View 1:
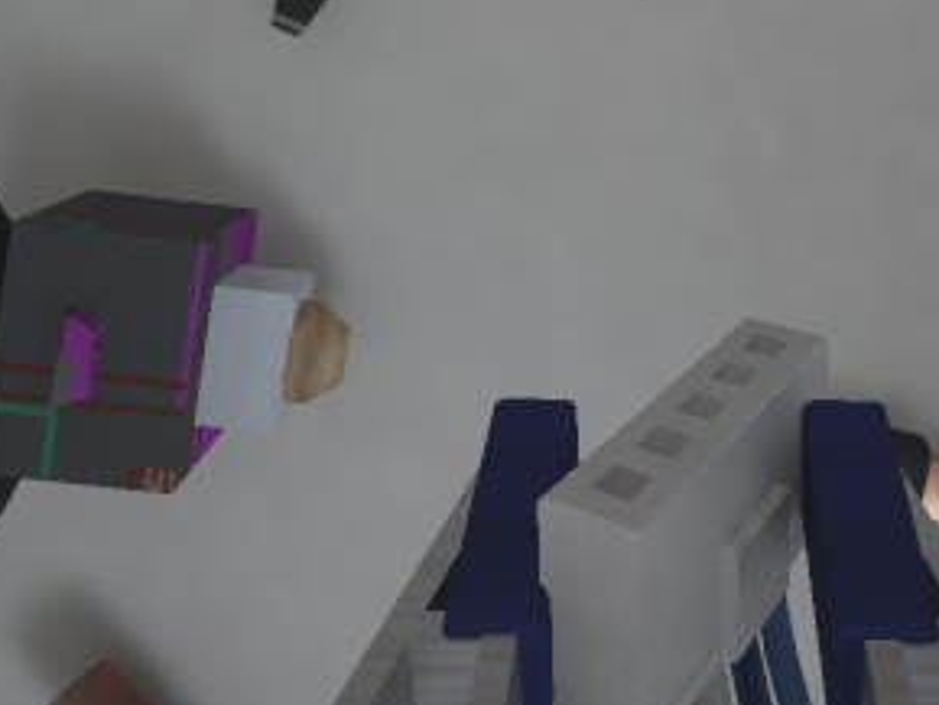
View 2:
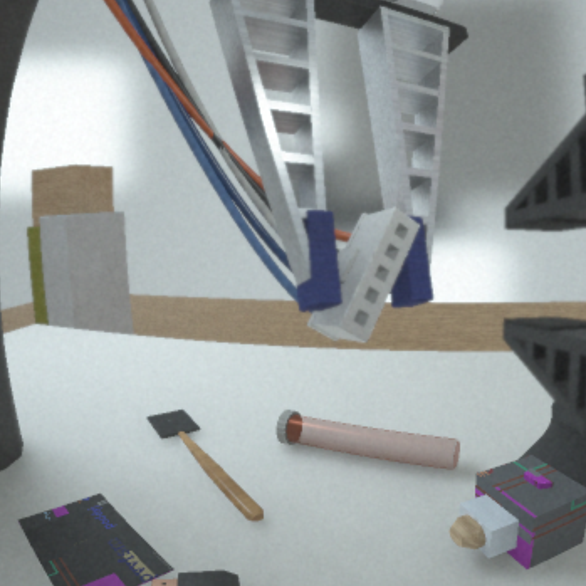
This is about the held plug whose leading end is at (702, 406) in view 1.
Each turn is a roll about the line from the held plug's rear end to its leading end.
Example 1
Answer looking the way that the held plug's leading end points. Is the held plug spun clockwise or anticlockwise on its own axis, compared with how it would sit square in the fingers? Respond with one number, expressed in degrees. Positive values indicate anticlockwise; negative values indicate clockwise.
30
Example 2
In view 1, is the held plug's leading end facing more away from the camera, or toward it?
Toward
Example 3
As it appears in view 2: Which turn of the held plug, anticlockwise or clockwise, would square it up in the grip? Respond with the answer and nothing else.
Anticlockwise
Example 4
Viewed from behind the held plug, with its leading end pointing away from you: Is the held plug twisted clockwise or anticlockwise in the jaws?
Anticlockwise
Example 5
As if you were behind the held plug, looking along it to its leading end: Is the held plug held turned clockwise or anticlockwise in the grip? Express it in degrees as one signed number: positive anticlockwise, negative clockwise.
30
